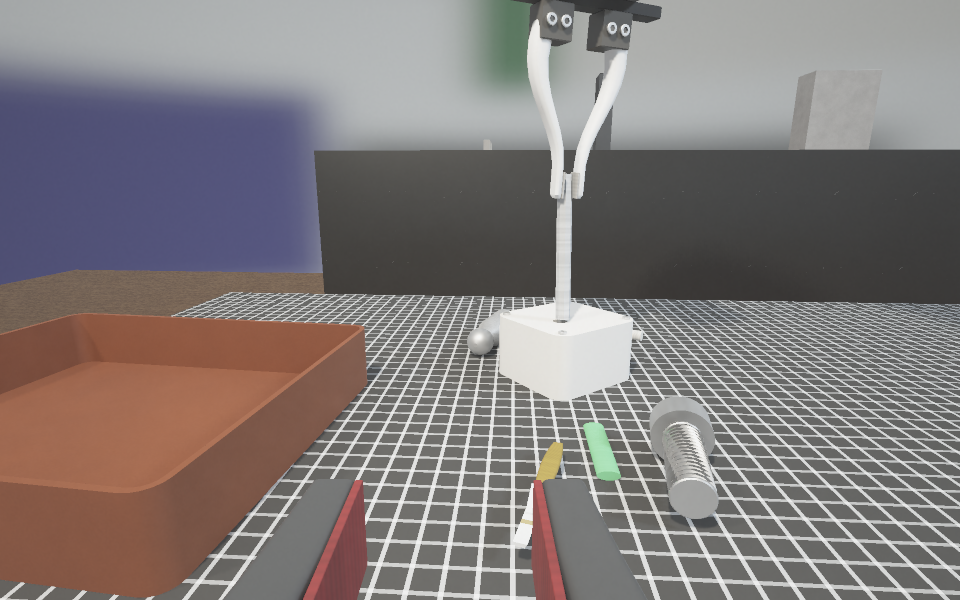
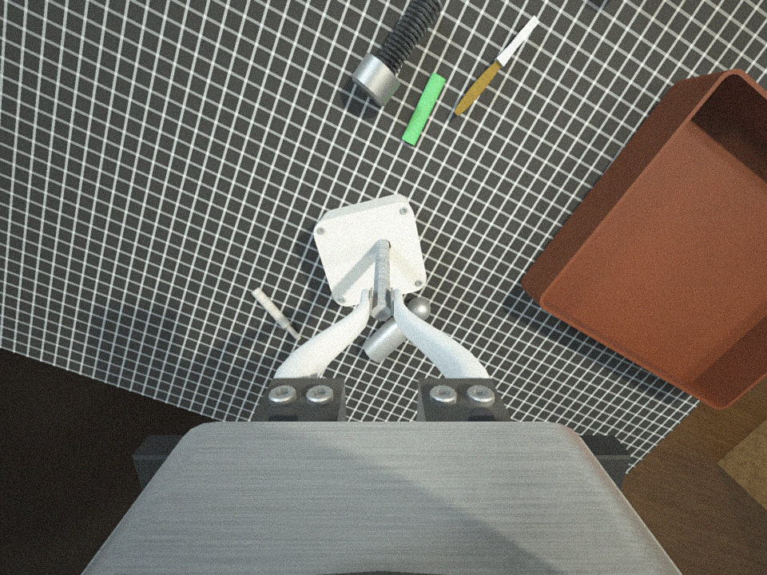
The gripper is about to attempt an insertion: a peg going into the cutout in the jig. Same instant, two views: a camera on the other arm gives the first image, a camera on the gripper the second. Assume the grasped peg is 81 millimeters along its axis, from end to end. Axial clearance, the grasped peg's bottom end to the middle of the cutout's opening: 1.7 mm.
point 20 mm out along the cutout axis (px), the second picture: (385, 255)
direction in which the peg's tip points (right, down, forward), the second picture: [0.01, -0.47, 0.88]
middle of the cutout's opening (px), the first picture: (560, 321)
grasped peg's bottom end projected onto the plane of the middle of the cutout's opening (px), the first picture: (562, 321)
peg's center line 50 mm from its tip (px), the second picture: (382, 280)
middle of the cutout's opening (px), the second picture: (384, 245)
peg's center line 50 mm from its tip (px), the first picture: (564, 231)

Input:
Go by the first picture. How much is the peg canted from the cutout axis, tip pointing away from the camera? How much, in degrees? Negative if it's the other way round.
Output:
-5.0

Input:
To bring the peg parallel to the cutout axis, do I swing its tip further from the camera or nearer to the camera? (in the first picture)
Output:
further

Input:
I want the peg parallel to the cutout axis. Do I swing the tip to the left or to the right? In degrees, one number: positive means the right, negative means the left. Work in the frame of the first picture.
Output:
-1.4
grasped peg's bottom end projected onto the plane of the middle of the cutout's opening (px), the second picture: (382, 244)
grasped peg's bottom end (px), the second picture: (382, 245)
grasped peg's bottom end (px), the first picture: (562, 318)

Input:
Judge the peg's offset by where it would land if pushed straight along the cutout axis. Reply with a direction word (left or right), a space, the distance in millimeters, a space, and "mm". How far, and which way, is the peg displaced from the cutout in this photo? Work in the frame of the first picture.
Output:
right 1.3 mm

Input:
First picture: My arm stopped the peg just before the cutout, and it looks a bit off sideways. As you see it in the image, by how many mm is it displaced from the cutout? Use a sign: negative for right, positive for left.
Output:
-1.3 mm

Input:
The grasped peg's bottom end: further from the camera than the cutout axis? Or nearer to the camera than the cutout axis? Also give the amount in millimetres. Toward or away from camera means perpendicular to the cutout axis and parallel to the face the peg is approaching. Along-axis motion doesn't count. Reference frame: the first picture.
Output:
nearer, 0.3 mm
